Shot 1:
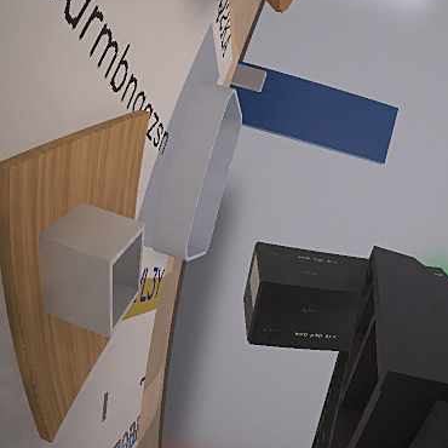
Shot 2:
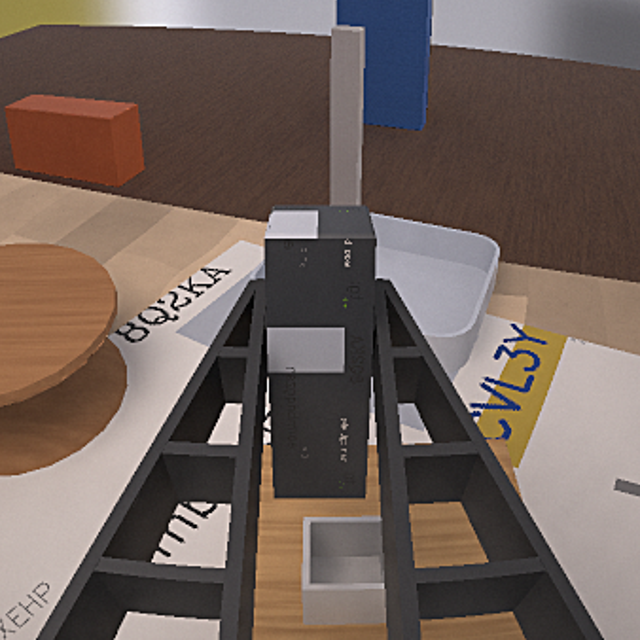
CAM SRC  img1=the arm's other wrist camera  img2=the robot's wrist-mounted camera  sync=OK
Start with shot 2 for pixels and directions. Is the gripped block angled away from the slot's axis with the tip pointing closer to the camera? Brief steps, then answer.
If it were straight, the gripped block would be seen about 39° from end-on
It's seen about 50° from end-on
Its rear end leans 50 - 39 = 11° farther from the camera, so its tip points closer to the camera
Answer: yes
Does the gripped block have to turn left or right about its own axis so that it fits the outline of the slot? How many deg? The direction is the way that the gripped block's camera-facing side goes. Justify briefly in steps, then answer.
Across its tip, its midline runs from (279, 472) to (359, 472)
Matched to the slot, that would run from (279, 472) to (359, 472)
So it's rolled about 0°
Answer: 0°
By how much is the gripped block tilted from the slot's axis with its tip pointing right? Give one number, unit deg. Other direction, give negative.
0
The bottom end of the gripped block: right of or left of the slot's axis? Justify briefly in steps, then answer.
Tip at (319, 473), slot at (348, 551)
Gap along the axis ≈ 41.4 mm
Pushed straight in, it lands at (319, 551)
Its miss has a component of 28.5 px left
Scale that way ≈ 3.17 px/mm
Offset = 28.5 / 3.17 = 9.0 mm
Answer: left
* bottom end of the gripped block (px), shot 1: (250, 291)
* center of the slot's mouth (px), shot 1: (126, 279)
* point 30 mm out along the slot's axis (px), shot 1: (211, 304)
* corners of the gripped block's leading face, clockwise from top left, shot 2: (281, 449), (357, 449), (362, 498), (277, 498)
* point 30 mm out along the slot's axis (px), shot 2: (351, 497)
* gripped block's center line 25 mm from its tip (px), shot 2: (319, 398)
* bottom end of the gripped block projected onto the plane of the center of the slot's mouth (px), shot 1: (128, 255)
